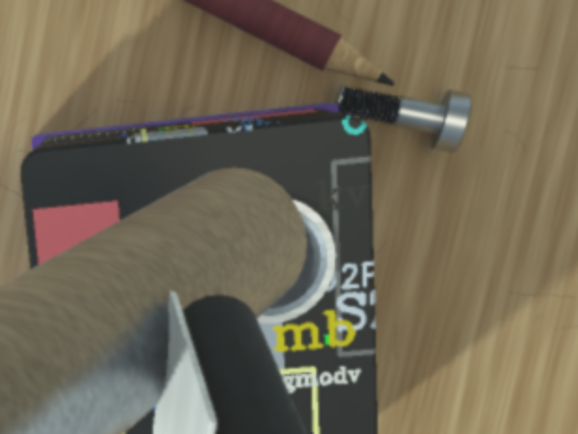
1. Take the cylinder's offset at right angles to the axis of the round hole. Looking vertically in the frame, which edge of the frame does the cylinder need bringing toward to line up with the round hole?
The bottom edge

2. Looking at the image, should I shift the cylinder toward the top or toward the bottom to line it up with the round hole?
Shift it toward the bottom of the image.

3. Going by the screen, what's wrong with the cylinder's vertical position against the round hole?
It's high

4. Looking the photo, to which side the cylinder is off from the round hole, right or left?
Left

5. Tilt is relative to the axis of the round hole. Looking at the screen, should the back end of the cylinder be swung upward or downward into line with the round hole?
upward

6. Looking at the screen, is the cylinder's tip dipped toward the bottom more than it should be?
No

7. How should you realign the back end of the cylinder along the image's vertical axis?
Tilt it up

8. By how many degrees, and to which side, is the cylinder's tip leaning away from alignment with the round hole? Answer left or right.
25 degrees, right
